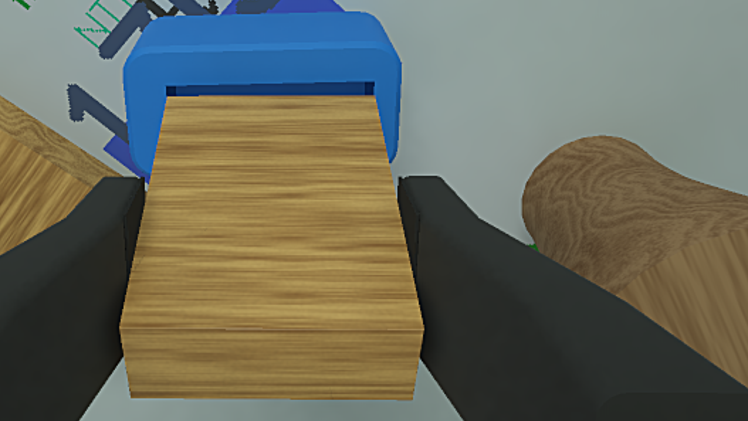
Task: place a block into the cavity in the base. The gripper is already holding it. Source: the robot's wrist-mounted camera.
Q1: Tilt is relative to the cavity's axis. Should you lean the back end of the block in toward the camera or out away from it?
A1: toward
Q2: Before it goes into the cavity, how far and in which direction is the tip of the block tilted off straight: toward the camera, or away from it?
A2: 12° toward the camera
